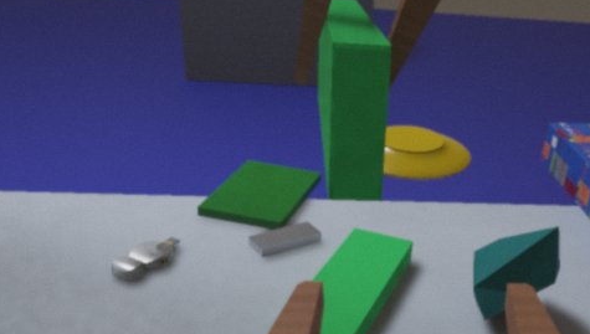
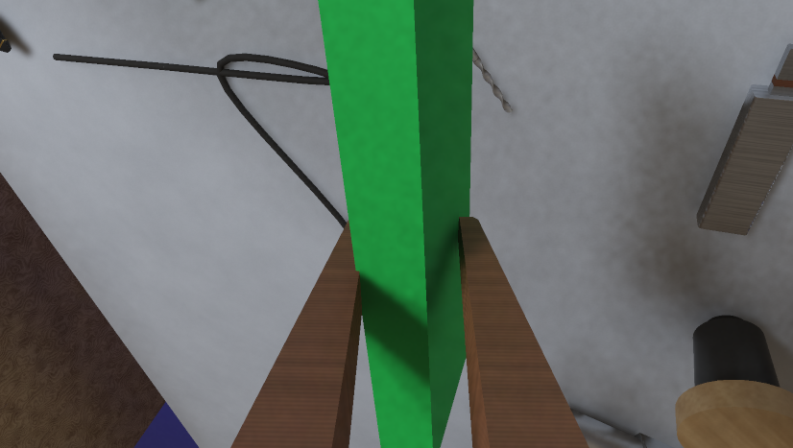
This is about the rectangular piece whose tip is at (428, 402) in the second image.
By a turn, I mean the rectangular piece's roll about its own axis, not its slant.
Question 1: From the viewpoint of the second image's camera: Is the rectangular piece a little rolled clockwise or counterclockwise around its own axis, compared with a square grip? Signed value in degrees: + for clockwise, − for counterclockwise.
17
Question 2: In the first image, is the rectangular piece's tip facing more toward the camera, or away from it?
Toward
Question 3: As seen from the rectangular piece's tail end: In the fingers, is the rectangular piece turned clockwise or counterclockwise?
Clockwise
